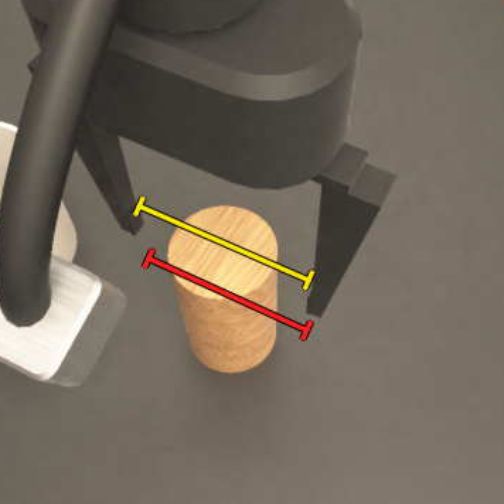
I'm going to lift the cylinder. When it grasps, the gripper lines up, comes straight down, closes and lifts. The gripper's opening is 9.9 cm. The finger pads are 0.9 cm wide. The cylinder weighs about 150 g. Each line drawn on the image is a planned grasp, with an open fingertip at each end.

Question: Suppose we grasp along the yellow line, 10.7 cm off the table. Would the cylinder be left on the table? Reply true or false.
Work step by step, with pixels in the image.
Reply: Open fingertips: (139, 206) and (308, 280)
Way in: clear.
Between the pads: nothing. They close 0.6 cm short of it.
Answer: true
